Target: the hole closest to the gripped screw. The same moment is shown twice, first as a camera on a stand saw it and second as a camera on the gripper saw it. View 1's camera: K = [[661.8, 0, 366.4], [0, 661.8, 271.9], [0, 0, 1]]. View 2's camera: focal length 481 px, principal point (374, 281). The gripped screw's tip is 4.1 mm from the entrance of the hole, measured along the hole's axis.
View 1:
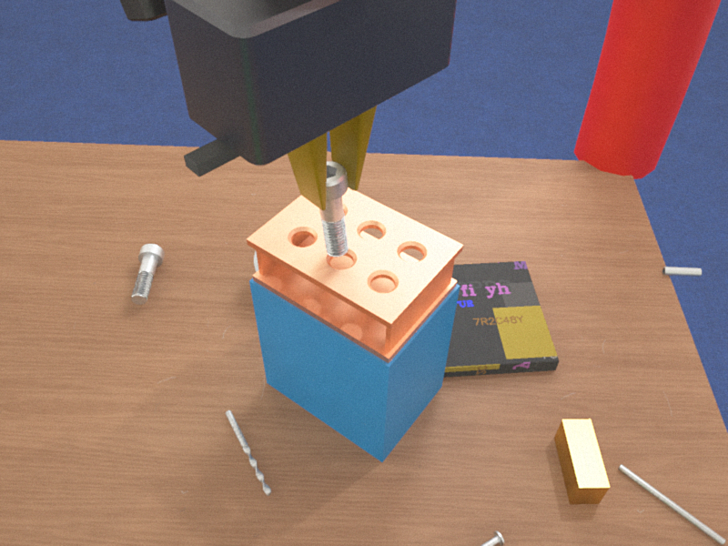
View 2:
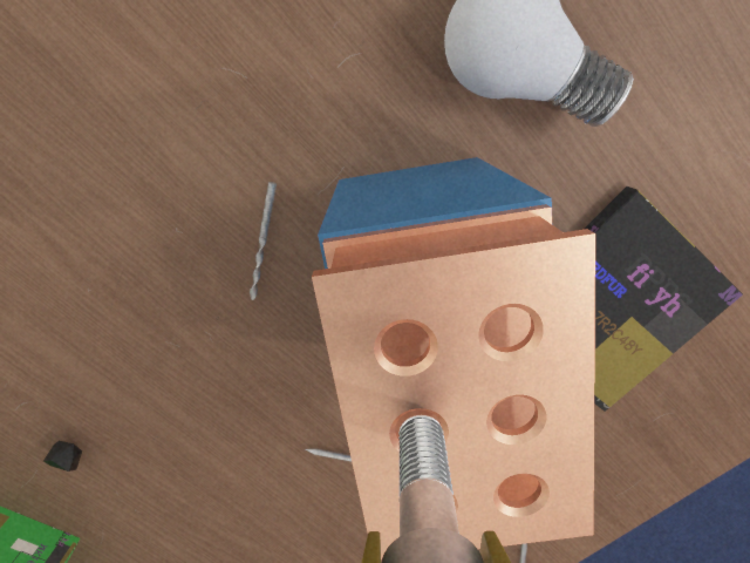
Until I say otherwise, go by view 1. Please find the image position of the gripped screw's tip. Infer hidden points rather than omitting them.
(337, 249)

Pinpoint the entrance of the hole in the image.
(341, 258)

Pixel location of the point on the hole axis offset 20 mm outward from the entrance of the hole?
(341, 230)

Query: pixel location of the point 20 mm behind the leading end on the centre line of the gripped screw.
(333, 221)

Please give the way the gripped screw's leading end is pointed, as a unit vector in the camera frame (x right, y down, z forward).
[0.07, 0.68, 0.73]

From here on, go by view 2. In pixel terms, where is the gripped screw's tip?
(420, 433)

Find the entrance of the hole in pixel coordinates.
(419, 433)

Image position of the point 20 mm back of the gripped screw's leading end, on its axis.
(425, 486)

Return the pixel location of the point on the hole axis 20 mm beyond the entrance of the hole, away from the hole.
(427, 489)

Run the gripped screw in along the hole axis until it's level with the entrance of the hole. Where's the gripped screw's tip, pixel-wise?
(419, 423)

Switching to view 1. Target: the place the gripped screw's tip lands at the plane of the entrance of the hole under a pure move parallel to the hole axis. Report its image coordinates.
(337, 255)

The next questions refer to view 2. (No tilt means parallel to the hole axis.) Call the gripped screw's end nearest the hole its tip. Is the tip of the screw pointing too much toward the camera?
No

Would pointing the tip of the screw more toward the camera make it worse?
No

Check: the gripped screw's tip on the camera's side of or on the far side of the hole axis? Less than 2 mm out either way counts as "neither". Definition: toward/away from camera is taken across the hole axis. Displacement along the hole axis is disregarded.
camera's side

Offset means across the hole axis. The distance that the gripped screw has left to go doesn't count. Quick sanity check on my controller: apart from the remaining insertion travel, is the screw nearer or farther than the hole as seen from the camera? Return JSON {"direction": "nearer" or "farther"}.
{"direction": "nearer"}

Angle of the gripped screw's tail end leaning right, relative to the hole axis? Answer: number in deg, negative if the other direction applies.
-2

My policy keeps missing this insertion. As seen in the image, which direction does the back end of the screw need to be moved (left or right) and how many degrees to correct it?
Right, 2 degrees

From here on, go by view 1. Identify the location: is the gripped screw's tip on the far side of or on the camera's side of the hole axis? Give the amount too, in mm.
2.4 mm to the far side

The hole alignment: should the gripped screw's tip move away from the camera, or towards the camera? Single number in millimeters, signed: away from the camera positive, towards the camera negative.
-2.4

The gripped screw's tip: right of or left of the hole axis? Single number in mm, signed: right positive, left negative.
-2.2

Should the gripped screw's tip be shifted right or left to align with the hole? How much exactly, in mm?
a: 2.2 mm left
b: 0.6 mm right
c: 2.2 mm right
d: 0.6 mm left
c
